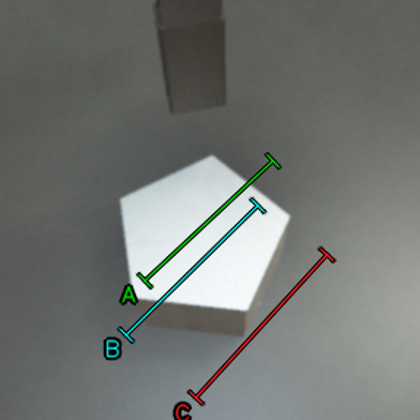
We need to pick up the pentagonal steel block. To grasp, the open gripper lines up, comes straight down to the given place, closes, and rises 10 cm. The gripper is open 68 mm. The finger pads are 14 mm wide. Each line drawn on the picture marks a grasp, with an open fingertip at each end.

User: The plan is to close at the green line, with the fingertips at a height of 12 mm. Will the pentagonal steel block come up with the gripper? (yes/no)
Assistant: no
